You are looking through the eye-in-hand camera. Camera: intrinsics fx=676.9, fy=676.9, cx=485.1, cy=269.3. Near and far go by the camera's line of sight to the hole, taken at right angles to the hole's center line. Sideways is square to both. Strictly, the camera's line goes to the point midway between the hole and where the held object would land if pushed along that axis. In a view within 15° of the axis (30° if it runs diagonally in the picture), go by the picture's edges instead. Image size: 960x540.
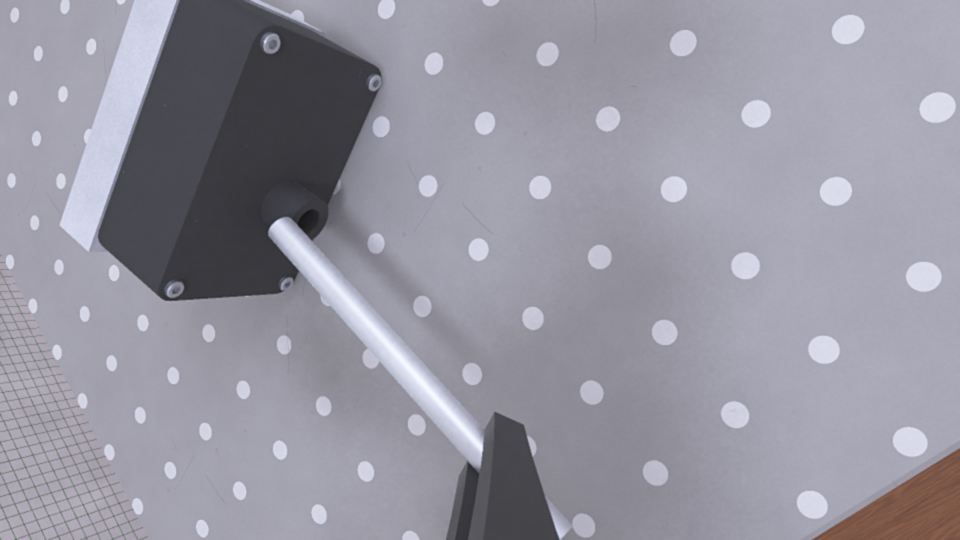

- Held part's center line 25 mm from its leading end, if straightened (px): (334, 268)
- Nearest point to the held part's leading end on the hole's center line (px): (315, 226)

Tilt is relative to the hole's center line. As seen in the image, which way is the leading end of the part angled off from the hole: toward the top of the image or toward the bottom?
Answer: top

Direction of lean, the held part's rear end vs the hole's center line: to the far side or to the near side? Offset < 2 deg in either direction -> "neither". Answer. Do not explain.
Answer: Far side
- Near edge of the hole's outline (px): (302, 216)
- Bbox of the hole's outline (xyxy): [297, 209, 320, 234]
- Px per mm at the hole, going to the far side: 1.8
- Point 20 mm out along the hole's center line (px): (350, 251)

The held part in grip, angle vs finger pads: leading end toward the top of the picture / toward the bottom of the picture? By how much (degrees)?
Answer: 11 deg up
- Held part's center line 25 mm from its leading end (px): (328, 280)
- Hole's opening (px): (309, 222)
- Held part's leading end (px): (280, 228)
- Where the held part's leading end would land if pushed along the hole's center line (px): (274, 223)

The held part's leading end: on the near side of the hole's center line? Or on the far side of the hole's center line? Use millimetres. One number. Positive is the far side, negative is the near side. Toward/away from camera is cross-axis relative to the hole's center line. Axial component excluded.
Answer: -14.0

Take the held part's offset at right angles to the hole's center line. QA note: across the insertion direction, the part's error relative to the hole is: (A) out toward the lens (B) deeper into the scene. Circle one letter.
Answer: A

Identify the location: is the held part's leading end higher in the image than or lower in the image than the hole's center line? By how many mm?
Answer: 6.9 mm lower

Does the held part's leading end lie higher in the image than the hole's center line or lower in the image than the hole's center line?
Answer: Lower
